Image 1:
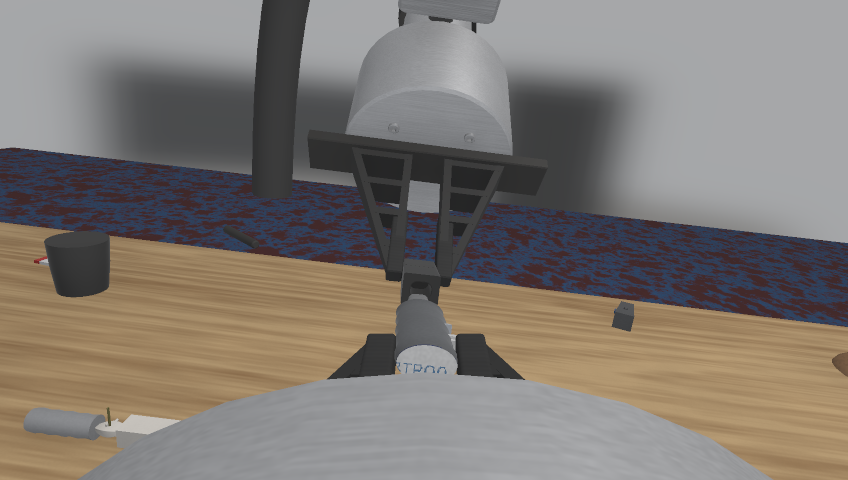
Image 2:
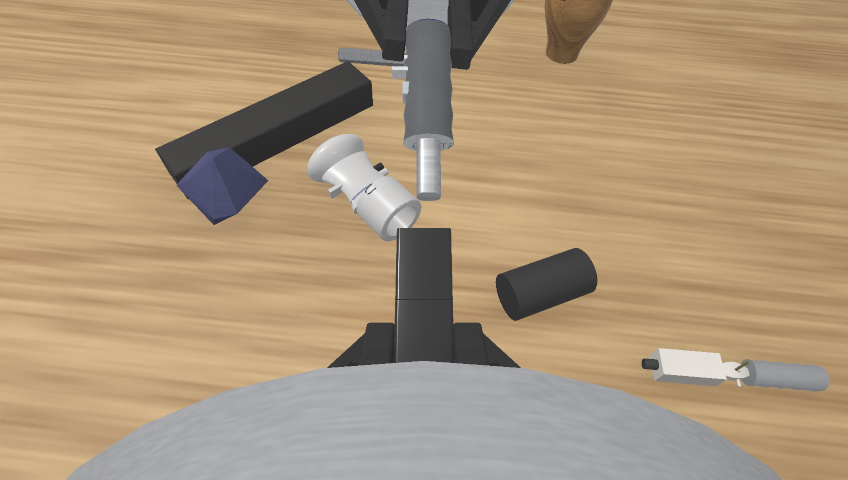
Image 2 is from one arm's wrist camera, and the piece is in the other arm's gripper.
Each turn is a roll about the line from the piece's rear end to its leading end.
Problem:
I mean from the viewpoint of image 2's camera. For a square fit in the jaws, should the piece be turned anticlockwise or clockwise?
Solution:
clockwise
